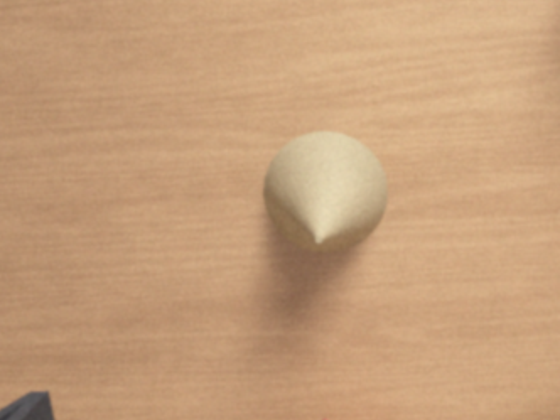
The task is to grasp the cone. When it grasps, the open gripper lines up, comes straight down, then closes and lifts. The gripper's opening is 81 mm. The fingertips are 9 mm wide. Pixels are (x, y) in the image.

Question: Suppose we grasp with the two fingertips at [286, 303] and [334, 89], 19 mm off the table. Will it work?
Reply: Yes.
